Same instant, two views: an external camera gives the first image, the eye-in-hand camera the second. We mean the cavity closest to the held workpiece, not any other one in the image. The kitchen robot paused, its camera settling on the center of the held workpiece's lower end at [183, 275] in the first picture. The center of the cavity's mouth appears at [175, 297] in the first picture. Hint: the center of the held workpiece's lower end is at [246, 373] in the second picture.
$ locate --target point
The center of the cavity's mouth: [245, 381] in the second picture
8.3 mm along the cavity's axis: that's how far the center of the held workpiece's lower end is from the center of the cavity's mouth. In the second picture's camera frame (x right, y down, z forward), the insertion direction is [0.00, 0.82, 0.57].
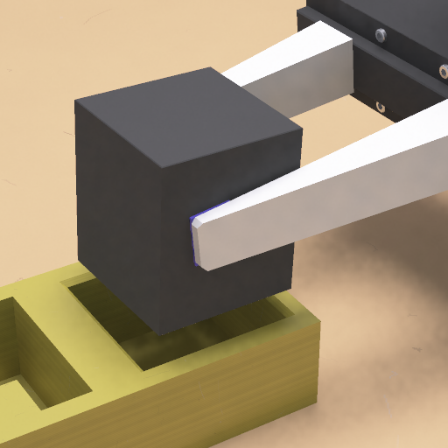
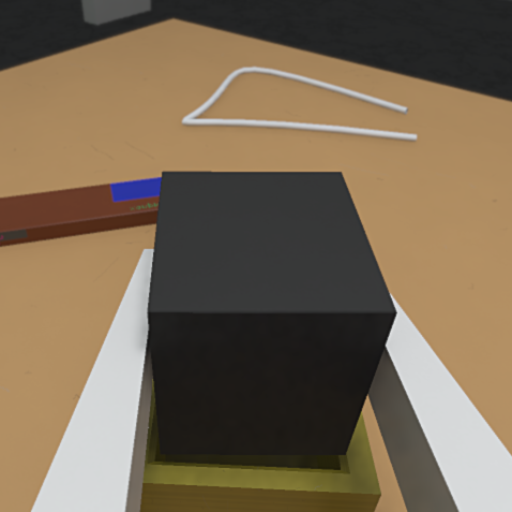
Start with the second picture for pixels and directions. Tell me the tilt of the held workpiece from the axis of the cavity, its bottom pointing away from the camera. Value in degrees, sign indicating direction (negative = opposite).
3
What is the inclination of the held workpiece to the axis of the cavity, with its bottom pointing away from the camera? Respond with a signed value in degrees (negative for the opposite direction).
3
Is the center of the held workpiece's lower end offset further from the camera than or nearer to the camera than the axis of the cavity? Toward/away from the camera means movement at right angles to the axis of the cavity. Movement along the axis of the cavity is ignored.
nearer
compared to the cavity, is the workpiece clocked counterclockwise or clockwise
counterclockwise
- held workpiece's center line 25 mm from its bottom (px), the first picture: [185, 209]
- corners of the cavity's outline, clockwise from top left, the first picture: [66, 282], [203, 237], [287, 313], [143, 366]
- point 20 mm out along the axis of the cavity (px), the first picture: [174, 248]
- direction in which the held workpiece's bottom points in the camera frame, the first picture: [-0.07, 0.85, 0.52]
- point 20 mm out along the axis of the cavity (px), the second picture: [248, 341]
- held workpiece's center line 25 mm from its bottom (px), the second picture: [251, 322]
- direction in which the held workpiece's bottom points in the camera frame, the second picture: [0.00, 0.79, 0.61]
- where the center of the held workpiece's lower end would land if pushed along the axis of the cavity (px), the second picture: [244, 389]
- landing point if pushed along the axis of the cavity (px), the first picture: [184, 295]
